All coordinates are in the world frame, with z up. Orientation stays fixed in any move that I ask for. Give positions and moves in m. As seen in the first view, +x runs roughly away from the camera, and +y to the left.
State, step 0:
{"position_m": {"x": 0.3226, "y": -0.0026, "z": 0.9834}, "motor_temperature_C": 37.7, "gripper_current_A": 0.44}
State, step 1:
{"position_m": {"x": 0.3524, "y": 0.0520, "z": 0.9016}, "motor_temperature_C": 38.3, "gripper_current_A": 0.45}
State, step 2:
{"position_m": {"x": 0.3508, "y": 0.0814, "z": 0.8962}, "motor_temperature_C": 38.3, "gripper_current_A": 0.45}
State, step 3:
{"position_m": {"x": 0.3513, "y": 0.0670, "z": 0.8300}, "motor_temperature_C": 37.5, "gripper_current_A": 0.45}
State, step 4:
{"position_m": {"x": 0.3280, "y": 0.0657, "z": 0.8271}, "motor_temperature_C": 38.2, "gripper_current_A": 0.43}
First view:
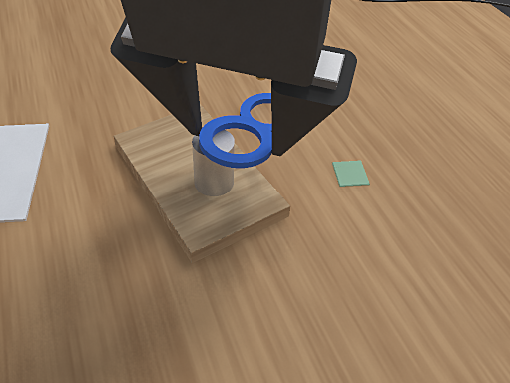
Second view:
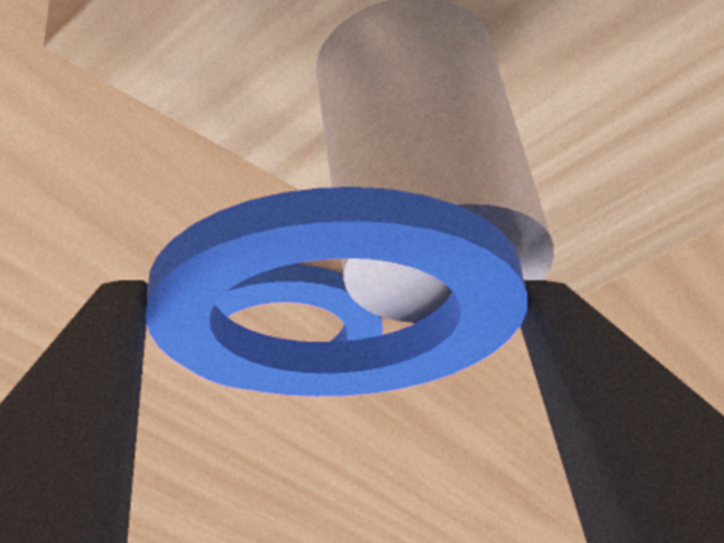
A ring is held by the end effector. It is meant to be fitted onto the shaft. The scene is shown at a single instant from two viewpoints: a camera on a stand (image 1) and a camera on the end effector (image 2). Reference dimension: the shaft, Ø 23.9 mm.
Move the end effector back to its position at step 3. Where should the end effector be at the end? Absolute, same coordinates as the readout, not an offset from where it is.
{"x": 0.3513, "y": 0.0670, "z": 0.8300}
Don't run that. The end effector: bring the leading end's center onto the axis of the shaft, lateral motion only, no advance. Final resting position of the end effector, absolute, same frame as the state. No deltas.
{"x": 0.3313, "y": 0.0789, "z": 0.8271}
